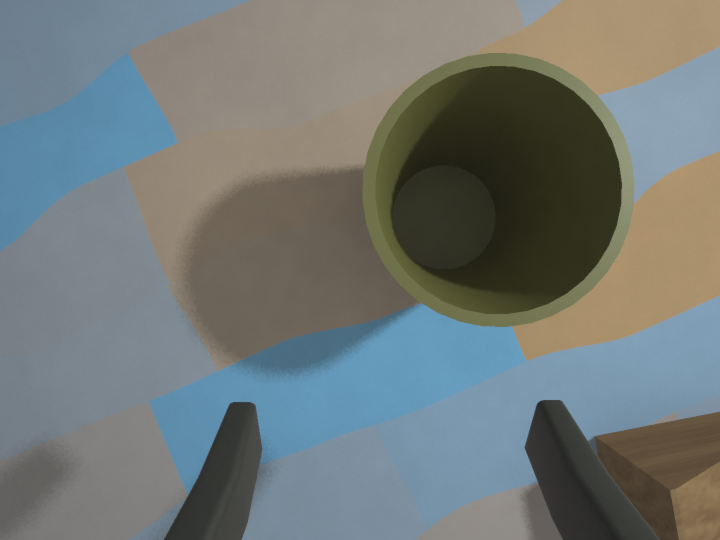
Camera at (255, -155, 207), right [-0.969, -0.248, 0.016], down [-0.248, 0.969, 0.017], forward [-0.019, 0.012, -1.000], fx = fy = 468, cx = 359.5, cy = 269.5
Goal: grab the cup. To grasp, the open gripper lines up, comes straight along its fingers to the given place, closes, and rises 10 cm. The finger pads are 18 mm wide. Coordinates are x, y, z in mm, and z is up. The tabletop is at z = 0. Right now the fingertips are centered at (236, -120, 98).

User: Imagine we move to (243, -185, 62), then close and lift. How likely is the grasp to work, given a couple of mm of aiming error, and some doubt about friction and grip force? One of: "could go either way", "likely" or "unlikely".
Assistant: likely

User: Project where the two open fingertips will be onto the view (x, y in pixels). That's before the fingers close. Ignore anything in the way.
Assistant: (311, 179) and (517, 179)

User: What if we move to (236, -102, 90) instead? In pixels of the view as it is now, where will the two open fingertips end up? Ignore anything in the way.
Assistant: (248, 483) and (501, 481)

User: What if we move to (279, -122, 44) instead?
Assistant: (170, 337) and (355, 336)

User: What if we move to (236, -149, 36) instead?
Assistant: (312, 290) and (486, 290)
